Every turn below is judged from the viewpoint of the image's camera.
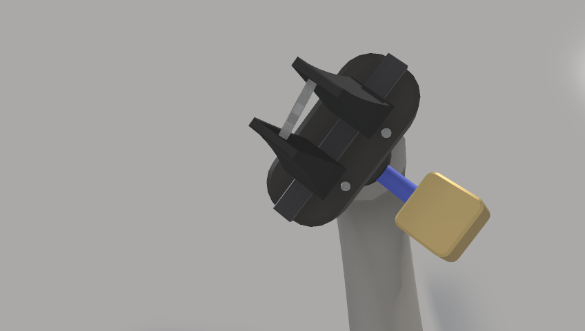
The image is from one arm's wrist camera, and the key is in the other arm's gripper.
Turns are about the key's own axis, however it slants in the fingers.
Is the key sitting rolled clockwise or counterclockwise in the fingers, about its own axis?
Counterclockwise
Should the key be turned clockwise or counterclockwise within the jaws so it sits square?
Clockwise
